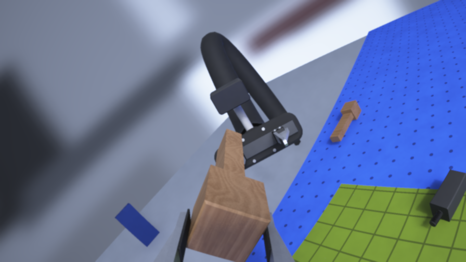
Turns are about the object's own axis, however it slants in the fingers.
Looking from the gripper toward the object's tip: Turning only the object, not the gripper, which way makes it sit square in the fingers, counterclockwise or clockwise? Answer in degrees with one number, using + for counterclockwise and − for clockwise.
+22
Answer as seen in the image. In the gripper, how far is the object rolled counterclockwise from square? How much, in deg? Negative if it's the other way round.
-22
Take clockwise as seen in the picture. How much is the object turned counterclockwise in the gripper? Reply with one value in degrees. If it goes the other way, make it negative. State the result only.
-22
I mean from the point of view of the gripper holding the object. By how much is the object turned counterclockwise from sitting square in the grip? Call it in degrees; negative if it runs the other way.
-22
